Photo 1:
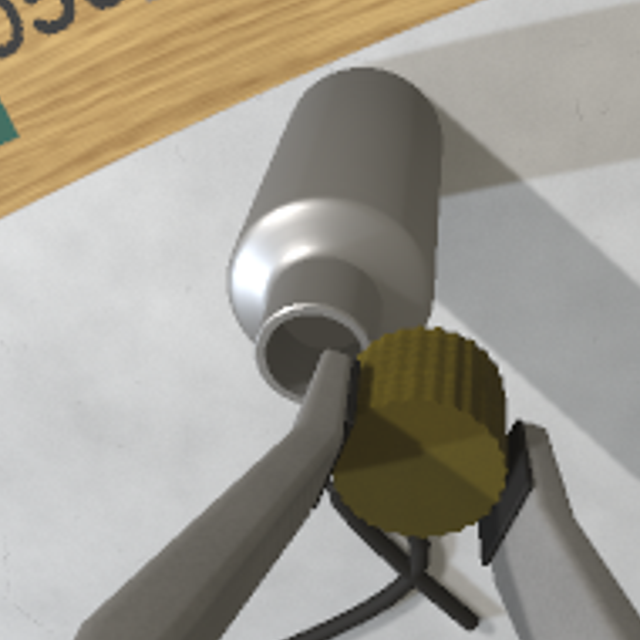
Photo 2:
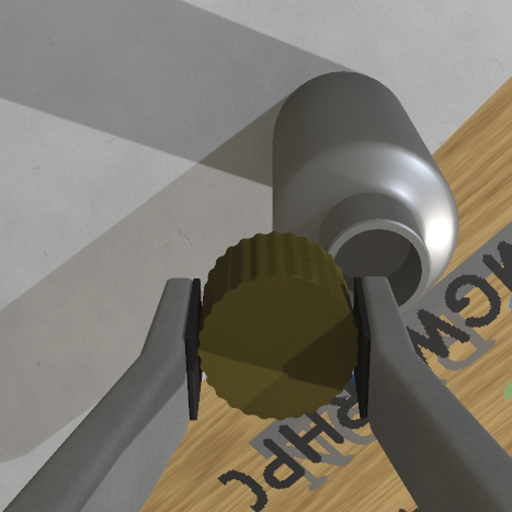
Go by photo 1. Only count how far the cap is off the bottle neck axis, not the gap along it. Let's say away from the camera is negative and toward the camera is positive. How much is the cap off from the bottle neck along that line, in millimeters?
-1.4 mm
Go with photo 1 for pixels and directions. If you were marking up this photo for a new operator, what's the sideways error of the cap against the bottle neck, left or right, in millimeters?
Right, 20.3 mm
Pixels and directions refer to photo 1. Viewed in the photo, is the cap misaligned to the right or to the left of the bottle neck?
Right
